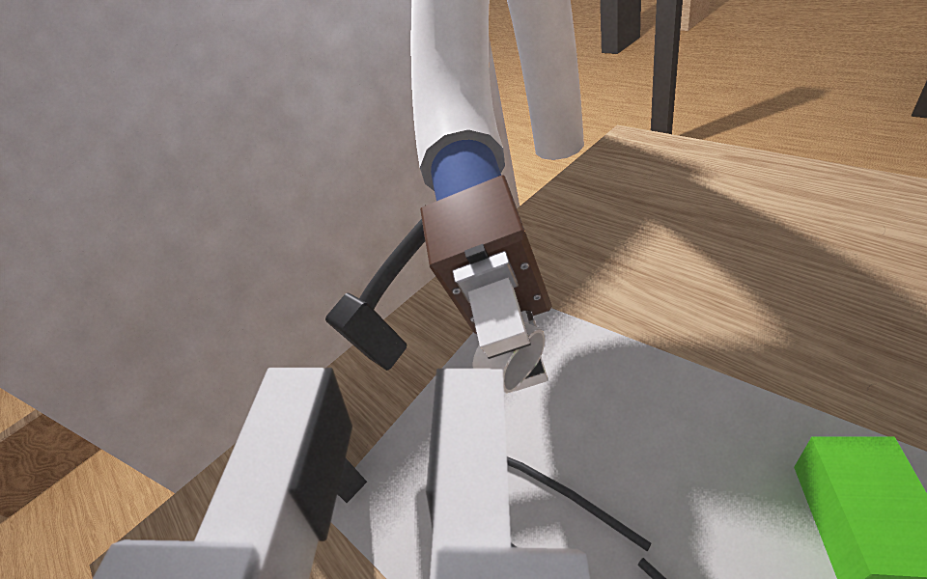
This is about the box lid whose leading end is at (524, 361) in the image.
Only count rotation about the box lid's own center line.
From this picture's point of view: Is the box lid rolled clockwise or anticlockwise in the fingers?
Clockwise
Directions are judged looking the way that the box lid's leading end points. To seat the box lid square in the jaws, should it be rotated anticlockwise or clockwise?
Clockwise
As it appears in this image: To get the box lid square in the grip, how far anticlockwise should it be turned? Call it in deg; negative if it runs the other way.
18
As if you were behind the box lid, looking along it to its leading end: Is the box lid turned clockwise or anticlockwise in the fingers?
Anticlockwise
